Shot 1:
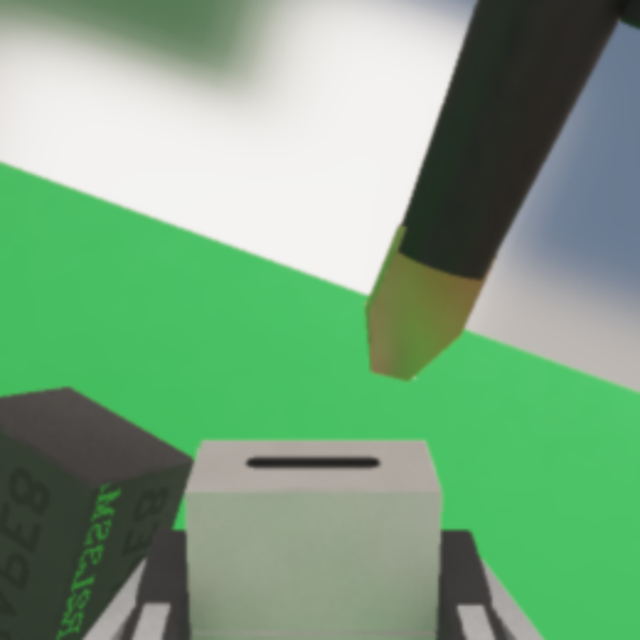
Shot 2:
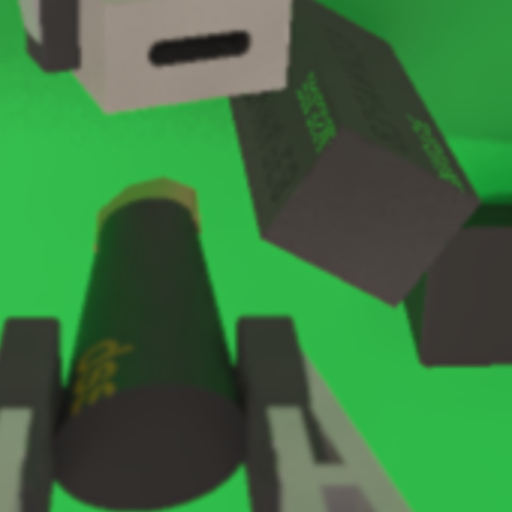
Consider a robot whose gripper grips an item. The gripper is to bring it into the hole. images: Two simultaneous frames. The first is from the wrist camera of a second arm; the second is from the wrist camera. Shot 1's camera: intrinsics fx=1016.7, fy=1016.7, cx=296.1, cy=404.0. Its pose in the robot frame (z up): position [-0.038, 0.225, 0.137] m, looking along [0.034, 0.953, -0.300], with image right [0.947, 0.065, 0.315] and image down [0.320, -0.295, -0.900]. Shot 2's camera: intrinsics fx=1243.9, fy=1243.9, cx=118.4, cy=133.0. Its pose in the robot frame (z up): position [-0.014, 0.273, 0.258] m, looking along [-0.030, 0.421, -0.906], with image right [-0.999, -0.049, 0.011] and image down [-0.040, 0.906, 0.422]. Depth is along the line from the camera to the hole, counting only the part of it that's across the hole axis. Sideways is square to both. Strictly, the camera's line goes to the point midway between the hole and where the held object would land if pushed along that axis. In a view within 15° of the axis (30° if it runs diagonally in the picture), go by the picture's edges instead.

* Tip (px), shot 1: (389, 376)
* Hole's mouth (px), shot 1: (313, 462)
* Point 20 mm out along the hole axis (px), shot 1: (312, 290)
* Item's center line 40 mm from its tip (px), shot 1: (521, 69)
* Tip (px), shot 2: (146, 183)
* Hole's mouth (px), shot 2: (200, 48)
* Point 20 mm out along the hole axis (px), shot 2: (262, 105)
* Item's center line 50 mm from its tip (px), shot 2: (148, 365)
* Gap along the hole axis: 5.6 mm
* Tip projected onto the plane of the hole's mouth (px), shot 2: (132, 166)
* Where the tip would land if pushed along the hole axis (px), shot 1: (388, 417)

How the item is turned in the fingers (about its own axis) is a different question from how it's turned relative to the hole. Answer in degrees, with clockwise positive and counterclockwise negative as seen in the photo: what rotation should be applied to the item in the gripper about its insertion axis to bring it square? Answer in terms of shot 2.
+14°

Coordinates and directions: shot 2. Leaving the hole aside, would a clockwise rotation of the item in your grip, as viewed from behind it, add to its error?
No

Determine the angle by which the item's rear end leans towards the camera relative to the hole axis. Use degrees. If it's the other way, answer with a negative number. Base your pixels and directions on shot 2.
18

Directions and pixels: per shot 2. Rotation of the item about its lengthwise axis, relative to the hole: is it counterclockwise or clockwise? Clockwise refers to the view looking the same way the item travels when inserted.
Counterclockwise

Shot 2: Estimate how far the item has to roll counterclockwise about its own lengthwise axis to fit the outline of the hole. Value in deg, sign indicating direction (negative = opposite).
-14

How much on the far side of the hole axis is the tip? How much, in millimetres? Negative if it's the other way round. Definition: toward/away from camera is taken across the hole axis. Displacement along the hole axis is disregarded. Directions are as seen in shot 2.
6.8

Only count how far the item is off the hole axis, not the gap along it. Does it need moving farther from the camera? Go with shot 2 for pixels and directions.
No.

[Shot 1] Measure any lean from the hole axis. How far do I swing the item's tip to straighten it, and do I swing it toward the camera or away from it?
6°, toward the camera

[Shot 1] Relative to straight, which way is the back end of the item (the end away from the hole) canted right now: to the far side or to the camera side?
Camera side

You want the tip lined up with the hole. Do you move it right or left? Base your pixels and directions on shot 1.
Left

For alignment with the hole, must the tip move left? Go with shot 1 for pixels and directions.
Yes
